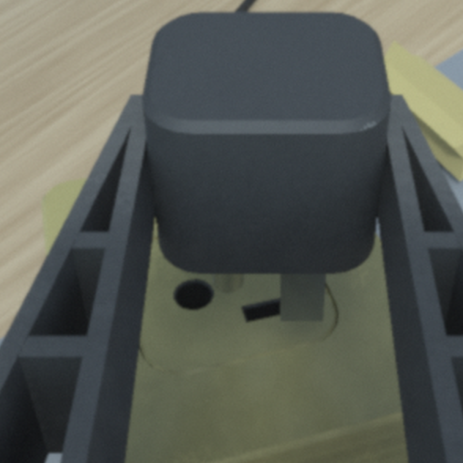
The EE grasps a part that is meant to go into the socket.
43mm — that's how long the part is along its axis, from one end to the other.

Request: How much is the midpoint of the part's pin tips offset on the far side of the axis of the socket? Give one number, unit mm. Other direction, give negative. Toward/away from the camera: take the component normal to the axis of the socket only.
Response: -8.6
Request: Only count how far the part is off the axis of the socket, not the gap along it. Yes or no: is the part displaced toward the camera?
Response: Yes
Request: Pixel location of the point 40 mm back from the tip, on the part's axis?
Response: (266, 83)
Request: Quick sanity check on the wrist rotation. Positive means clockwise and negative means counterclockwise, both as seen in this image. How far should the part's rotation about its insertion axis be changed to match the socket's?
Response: -16°
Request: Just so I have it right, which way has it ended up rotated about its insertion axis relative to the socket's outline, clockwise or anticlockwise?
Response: Clockwise
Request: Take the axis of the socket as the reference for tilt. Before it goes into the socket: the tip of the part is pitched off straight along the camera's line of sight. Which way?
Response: Away from the lens
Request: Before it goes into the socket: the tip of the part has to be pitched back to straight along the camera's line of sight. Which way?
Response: Toward the lens
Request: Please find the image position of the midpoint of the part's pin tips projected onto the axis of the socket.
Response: (227, 242)
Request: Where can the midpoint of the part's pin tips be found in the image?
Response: (266, 282)
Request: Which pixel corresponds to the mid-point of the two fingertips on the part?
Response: (266, 132)
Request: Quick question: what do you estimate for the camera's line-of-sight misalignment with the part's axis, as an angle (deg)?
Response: 37°
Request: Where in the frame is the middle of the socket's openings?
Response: (227, 287)
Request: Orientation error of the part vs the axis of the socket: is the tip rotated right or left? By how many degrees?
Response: right, 1°
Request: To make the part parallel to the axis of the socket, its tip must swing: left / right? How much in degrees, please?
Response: left, 1°
